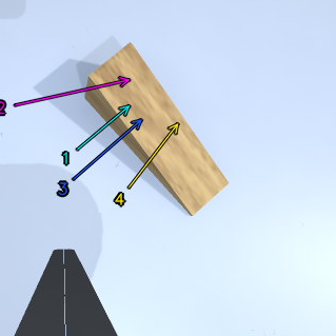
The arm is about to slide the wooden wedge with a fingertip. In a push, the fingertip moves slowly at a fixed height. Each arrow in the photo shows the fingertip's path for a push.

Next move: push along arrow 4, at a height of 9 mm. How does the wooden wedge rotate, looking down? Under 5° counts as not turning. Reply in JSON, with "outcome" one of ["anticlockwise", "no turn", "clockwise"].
{"outcome": "anticlockwise"}
